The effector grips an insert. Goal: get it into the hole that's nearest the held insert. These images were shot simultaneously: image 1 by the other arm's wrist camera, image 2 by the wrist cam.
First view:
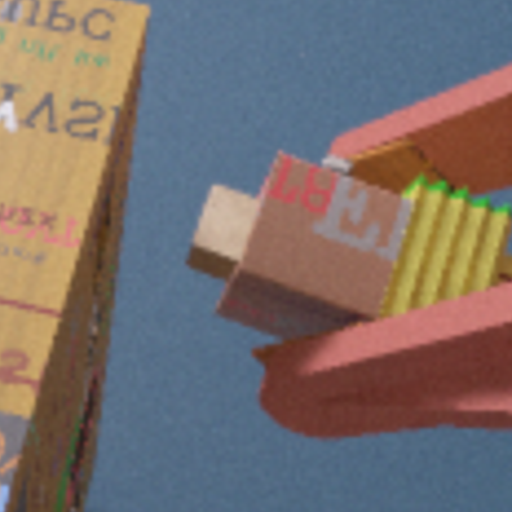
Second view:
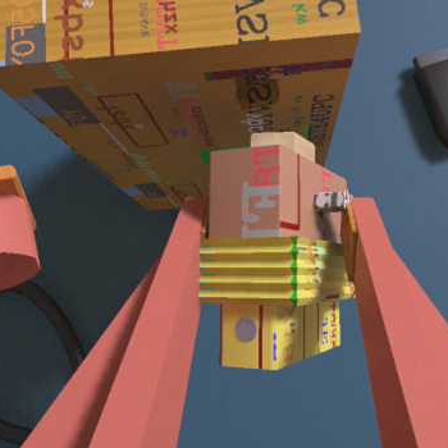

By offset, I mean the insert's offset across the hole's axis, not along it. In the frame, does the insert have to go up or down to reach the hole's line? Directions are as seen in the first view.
It has to go down in the frame.
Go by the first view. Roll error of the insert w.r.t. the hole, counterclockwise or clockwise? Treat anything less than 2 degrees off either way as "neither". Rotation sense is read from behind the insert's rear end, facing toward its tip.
Counterclockwise
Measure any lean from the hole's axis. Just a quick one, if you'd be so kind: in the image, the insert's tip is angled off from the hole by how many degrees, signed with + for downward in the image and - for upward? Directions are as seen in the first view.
-8°
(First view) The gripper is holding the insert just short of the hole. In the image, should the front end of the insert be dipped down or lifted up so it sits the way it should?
down
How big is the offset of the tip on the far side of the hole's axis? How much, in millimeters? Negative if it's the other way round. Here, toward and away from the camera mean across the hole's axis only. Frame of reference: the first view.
+2.7
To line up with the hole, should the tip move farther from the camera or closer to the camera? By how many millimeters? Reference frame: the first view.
2.7 mm closer
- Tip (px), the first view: (199, 224)
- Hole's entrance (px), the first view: (103, 239)
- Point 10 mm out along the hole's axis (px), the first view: (183, 257)
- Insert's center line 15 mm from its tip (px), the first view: (314, 266)
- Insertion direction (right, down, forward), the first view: [-0.97, -0.21, 0.08]
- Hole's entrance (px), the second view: (257, 94)
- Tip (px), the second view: (286, 140)
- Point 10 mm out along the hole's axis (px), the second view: (262, 138)
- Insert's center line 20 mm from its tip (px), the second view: (286, 235)
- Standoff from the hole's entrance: 11.0 mm
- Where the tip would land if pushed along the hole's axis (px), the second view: (281, 91)
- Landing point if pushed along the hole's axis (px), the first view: (112, 205)
